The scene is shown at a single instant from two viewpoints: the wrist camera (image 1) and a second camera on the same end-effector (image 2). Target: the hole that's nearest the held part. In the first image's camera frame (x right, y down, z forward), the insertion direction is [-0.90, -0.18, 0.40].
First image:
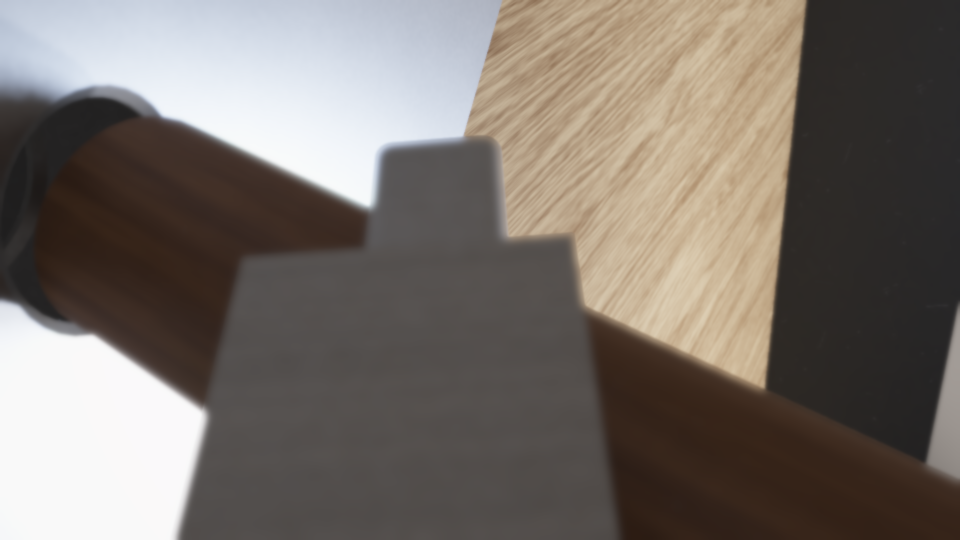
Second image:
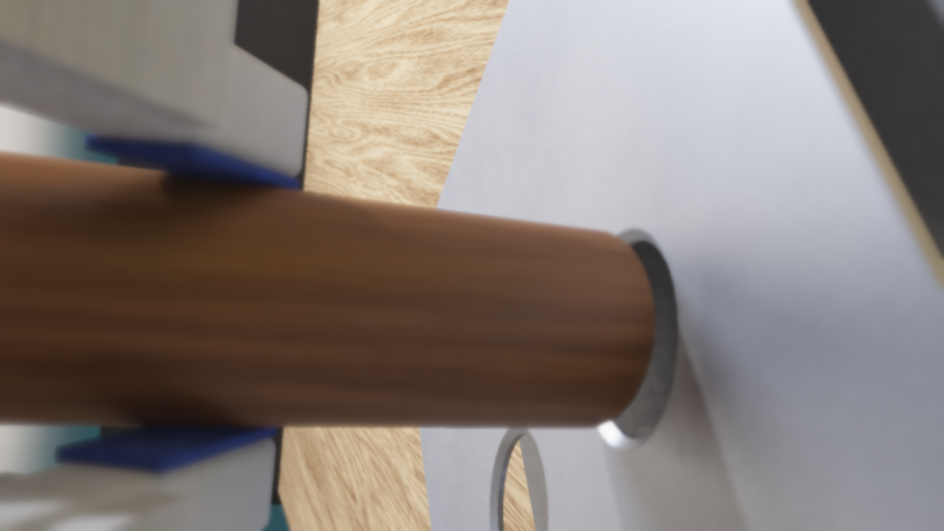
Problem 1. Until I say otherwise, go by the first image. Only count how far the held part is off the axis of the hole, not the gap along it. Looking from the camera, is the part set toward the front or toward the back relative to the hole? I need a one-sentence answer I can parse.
It is set toward the back.

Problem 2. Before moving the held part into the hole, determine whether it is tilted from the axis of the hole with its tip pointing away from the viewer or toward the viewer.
Away

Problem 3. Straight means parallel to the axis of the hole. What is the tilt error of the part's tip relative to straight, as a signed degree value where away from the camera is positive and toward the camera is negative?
+11°

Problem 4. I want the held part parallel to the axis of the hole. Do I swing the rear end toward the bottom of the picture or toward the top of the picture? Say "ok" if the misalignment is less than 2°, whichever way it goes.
Up

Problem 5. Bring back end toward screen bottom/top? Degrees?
Toward screen top, 12°

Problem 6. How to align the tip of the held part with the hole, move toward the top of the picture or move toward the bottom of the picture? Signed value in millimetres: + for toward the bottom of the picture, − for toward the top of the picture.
-0.6
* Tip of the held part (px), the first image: [142, 226]
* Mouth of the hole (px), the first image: [100, 212]
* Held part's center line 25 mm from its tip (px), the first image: [289, 311]
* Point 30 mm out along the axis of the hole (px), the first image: [326, 261]
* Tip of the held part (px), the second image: [587, 328]
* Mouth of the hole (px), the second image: [626, 338]
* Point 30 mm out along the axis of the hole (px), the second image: [400, 327]
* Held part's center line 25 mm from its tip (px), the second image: [418, 316]
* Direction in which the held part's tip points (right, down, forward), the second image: [0.84, 0.09, 0.54]
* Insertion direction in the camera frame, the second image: [0.96, 0.06, 0.29]
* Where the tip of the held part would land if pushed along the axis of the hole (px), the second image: [625, 330]
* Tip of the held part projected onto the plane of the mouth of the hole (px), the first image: [104, 218]

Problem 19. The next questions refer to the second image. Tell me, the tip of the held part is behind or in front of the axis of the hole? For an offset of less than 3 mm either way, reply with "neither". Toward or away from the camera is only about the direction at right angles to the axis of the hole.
neither

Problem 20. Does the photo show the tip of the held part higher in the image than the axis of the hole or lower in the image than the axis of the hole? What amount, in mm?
1.0 mm higher
